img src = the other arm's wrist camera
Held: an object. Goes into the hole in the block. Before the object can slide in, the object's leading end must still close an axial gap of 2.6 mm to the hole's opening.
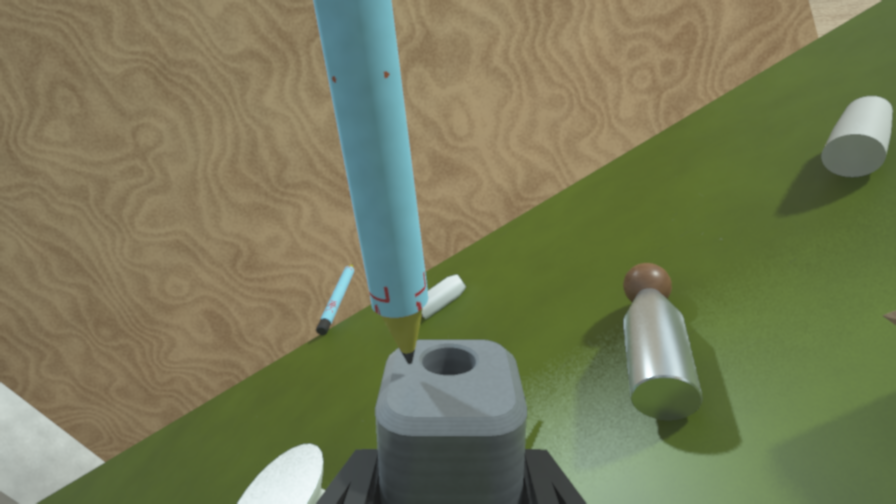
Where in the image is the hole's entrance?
(449, 358)
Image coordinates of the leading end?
(409, 362)
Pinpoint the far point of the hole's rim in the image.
(447, 344)
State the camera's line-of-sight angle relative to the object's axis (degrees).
50
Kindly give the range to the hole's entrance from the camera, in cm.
9.3 cm
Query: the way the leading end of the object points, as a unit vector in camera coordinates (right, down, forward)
[0.08, 0.88, 0.46]
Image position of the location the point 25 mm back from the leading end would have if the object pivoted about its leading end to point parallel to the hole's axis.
(405, 226)
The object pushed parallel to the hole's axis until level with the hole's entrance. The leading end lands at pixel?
(410, 375)
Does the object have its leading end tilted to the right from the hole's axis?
Yes
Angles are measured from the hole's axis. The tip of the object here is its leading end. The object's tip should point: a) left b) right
a
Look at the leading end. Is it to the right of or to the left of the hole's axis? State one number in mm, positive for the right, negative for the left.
-7.2
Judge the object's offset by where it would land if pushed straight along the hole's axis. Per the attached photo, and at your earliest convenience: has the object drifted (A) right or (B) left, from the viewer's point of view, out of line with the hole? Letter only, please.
B
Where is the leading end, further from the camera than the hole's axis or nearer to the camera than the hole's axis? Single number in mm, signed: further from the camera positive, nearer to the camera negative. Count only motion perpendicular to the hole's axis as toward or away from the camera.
-5.3
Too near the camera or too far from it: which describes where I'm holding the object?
Too near the camera.
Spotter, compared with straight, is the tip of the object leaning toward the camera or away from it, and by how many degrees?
Away from the camera, 9°
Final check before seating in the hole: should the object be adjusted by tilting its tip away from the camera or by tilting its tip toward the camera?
It should be adjusted by tilting its tip 9° toward the camera.
